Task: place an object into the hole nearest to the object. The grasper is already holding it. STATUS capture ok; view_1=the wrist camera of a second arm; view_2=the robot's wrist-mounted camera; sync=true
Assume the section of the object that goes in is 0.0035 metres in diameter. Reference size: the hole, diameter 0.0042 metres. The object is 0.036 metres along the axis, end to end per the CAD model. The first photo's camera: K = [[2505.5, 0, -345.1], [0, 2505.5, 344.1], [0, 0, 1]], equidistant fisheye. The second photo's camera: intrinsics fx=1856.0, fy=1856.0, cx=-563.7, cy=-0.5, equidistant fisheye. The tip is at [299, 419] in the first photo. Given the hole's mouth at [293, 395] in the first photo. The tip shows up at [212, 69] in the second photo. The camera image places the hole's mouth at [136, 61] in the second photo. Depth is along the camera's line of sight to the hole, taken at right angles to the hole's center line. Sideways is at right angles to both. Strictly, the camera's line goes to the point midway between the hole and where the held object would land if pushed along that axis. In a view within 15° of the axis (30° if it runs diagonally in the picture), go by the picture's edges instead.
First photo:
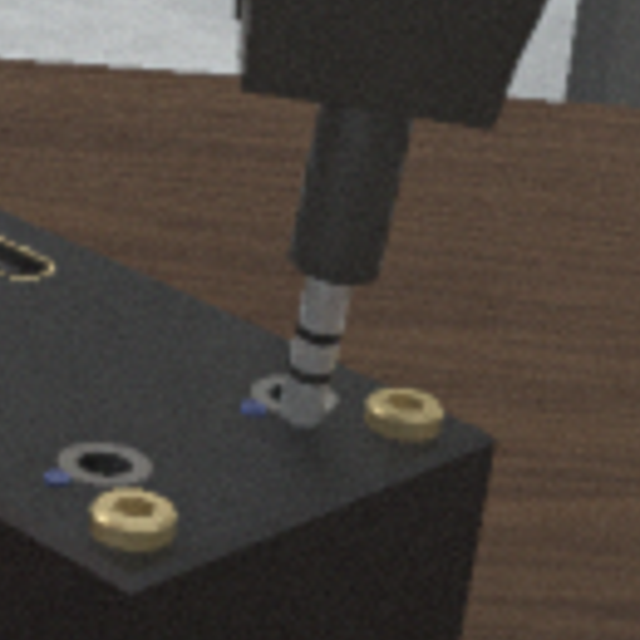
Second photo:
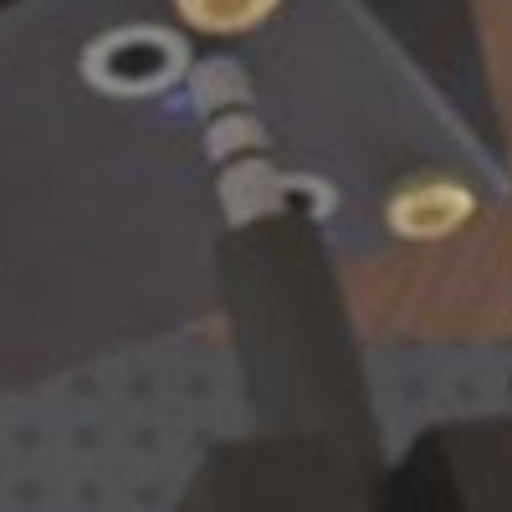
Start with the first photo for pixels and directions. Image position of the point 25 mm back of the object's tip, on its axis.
[362, 131]

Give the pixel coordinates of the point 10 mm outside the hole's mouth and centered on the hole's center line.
[308, 279]

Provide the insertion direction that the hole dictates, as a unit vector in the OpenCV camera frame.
[-0.02, 0.91, 0.41]

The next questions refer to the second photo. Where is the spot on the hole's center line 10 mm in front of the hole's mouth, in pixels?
[151, 192]

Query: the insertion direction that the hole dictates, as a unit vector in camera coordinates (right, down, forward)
[0.13, -0.77, 0.62]

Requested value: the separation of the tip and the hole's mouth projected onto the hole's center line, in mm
0.3 mm

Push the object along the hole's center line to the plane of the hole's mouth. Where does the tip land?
[212, 65]

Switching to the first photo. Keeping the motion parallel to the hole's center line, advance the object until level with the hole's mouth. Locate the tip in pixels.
[298, 423]

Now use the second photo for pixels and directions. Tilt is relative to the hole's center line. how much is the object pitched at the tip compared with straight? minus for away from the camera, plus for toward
-1.5°

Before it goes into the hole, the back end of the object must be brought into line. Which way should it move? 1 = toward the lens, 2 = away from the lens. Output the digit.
2

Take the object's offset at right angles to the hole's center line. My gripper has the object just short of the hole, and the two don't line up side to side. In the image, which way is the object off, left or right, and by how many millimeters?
Right, 4.8 mm

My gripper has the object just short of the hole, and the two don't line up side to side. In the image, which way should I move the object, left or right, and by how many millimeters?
Left, 4.8 mm

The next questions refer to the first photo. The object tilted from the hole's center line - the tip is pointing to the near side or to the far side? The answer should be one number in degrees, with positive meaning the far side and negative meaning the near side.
6.1

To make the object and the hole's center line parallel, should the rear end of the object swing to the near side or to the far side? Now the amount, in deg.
far side, 6.1 deg
